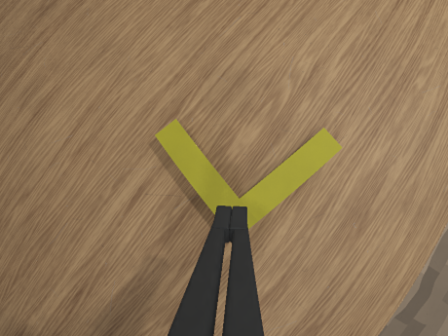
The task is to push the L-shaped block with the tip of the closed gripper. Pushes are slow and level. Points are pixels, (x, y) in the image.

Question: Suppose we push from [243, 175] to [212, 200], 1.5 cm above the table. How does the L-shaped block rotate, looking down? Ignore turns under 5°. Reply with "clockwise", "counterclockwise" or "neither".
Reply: neither
